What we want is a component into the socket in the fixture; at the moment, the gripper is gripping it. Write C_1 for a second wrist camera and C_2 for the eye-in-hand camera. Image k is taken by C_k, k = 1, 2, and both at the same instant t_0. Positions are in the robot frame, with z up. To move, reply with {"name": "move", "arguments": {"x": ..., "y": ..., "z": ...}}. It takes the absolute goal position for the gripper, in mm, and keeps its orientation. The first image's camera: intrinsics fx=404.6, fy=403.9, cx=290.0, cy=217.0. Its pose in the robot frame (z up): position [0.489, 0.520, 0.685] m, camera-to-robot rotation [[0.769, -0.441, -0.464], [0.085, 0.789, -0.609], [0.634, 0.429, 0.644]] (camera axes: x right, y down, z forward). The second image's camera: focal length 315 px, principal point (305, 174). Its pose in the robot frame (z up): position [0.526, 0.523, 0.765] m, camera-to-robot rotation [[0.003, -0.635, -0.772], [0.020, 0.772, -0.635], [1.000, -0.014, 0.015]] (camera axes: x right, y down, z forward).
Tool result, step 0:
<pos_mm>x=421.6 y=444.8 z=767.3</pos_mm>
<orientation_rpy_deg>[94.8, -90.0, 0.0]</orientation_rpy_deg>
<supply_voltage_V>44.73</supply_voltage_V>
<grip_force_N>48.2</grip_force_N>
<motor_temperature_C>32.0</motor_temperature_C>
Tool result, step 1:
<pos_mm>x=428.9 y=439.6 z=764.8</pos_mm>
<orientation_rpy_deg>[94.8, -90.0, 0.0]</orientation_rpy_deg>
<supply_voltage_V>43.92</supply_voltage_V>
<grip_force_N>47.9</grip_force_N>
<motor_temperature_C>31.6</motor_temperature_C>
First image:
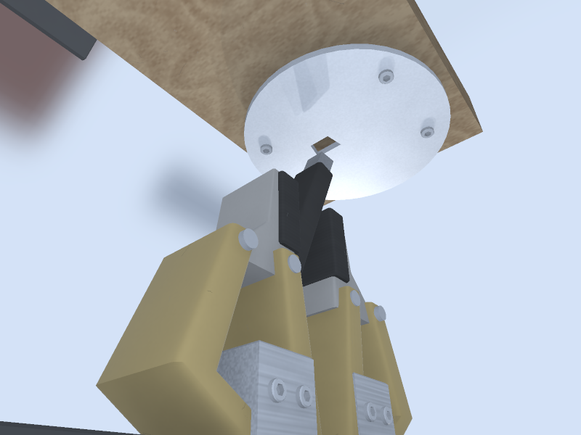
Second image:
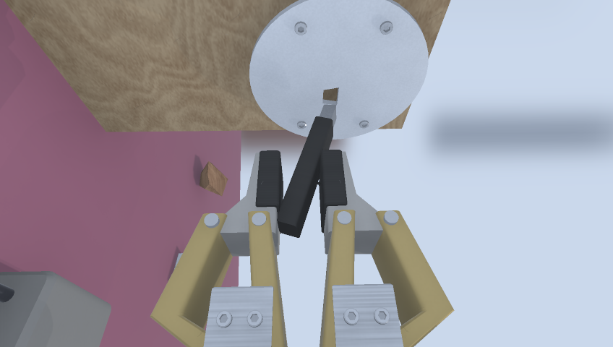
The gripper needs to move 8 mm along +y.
{"name": "move", "arguments": {"x": 428.9, "y": 447.6, "z": 764.8}}

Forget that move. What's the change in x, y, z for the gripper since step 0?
x=7.3 y=-5.2 z=-2.5

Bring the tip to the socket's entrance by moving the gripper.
{"name": "move", "arguments": {"x": 431.8, "y": 433.7, "z": 765.1}}
